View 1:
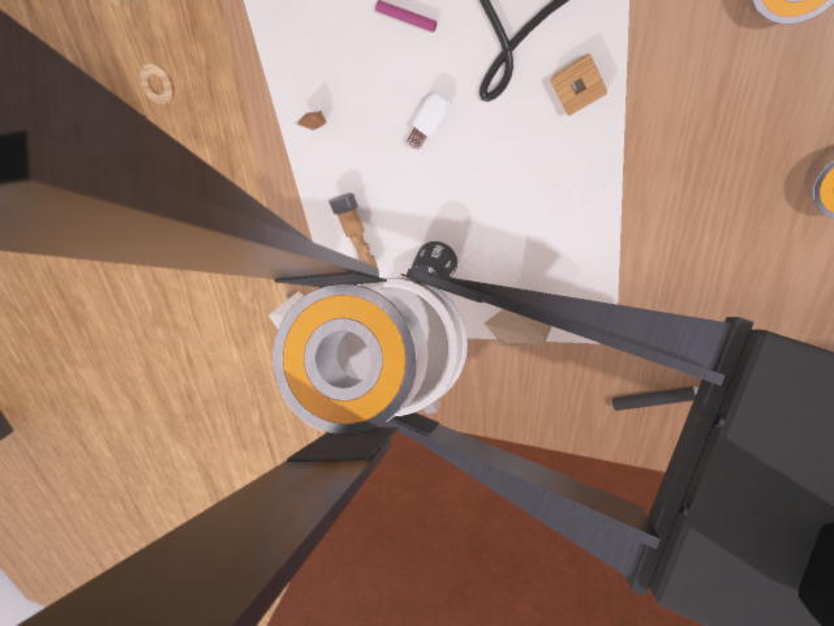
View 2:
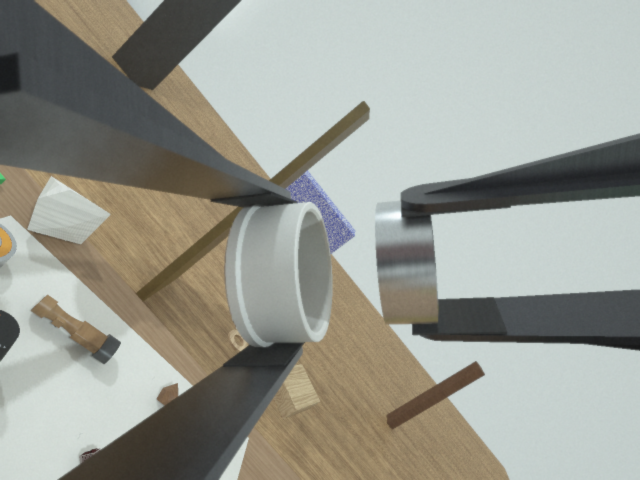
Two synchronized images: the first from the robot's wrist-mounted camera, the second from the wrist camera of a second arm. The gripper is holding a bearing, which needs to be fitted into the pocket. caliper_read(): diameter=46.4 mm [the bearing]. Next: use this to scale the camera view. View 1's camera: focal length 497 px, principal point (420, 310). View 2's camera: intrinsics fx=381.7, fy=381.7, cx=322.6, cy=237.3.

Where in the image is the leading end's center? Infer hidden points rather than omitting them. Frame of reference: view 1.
(361, 354)
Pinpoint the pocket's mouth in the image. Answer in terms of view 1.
(388, 347)
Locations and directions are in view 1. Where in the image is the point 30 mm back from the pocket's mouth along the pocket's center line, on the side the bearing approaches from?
(365, 354)
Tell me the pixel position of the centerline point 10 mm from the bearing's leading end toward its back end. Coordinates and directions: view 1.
(351, 356)
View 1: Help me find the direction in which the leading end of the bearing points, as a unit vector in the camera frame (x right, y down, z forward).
[0.19, 0.00, 0.98]
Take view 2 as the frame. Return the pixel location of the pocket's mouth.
(317, 270)
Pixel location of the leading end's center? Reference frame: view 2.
(382, 262)
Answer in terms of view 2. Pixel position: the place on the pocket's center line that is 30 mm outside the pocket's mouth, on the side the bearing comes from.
(394, 266)
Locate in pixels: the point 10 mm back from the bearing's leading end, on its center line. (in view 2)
(409, 261)
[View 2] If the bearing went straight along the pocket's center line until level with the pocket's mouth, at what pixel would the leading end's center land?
(318, 266)
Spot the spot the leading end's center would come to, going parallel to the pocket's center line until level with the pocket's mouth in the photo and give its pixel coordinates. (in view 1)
(381, 348)
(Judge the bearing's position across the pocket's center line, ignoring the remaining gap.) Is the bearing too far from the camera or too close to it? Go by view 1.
Too far from the camera, by 2.9 mm.
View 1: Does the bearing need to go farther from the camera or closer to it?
Closer to the camera, by 2.9 mm.
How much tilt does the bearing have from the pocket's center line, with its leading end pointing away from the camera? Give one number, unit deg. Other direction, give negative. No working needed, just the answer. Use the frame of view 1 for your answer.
0
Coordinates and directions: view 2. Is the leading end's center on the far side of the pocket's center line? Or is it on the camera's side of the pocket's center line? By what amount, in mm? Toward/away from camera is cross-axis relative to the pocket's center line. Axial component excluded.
2.4 mm to the far side
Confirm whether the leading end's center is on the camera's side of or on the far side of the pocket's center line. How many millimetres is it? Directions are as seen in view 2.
2.4 mm to the far side
